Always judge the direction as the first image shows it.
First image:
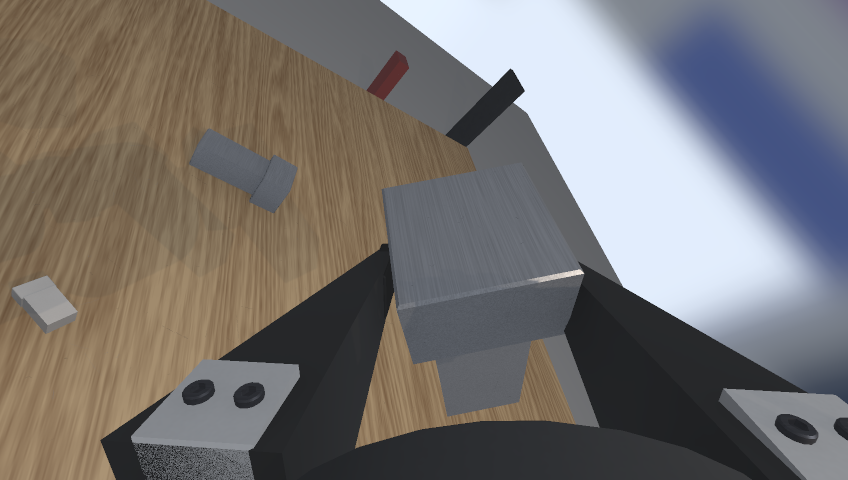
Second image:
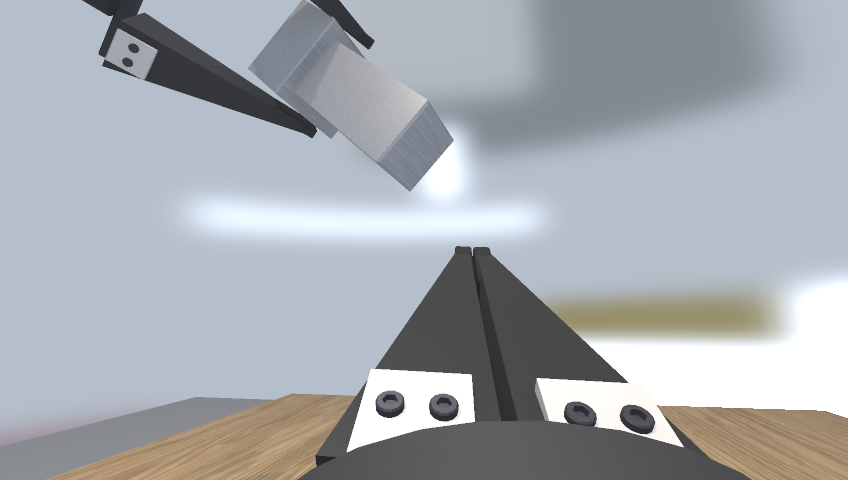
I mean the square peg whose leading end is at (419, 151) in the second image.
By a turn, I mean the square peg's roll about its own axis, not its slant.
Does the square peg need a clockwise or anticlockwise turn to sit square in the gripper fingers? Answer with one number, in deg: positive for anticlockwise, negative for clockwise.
-13
